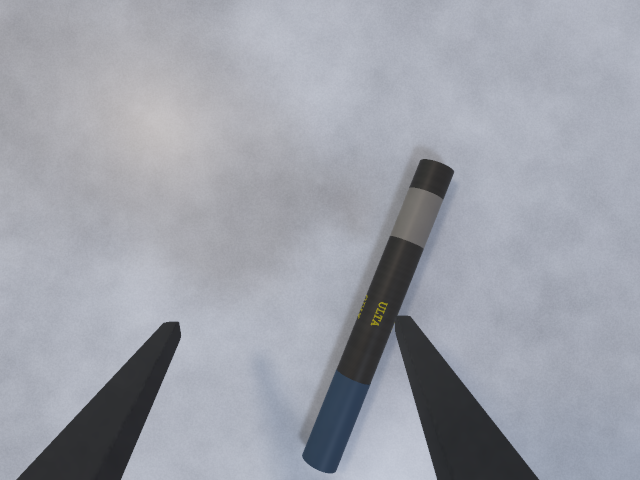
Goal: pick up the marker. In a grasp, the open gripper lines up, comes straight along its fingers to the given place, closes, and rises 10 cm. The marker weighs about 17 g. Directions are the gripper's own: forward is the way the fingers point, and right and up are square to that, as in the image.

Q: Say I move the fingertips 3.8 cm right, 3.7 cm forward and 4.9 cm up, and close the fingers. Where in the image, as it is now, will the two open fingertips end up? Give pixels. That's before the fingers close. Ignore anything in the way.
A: (289, 159) and (484, 155)

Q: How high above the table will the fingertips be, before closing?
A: 4.1 cm

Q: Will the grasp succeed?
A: No

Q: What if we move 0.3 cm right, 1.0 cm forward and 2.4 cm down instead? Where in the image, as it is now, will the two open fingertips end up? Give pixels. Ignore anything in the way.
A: (202, 365) and (394, 360)

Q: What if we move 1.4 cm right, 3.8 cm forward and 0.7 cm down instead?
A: (240, 292) and (413, 287)

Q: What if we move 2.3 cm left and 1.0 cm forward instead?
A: (124, 314) and (327, 309)

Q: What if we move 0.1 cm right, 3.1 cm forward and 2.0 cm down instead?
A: (209, 327) and (383, 322)
